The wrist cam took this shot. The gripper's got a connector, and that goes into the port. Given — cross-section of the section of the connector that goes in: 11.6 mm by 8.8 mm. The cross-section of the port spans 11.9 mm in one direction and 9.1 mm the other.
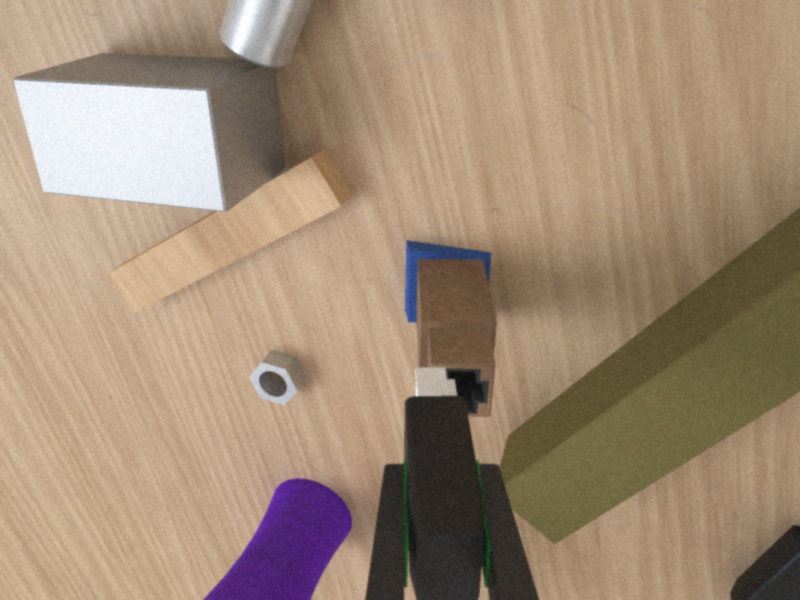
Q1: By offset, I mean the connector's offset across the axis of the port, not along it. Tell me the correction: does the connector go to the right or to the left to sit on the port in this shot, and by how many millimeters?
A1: To the right, 7.4 millimeters
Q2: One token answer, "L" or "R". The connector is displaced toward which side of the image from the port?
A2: L
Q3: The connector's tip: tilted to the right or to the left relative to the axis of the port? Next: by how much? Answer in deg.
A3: Left, 2°
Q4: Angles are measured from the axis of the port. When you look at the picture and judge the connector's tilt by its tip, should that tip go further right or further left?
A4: The tip should go further right.
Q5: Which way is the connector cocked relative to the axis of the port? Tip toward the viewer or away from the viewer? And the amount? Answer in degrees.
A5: Away, 1°
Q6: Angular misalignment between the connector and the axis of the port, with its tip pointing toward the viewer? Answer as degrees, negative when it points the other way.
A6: -1
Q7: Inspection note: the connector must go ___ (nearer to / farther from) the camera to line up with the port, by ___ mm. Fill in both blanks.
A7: Farther from, 7.4 mm
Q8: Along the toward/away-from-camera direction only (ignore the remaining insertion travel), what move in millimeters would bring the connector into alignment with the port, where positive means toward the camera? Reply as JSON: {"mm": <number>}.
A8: {"mm": -7.4}
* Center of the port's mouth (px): [461, 391]
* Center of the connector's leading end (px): [429, 388]
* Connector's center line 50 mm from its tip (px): [448, 563]
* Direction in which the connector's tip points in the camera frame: [-0.03, -0.48, 0.88]
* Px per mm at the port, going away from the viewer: 3.3
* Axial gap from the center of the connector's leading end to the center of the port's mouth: 7.5 mm
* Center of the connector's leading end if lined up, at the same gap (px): [464, 410]
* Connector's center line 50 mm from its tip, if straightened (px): [440, 566]
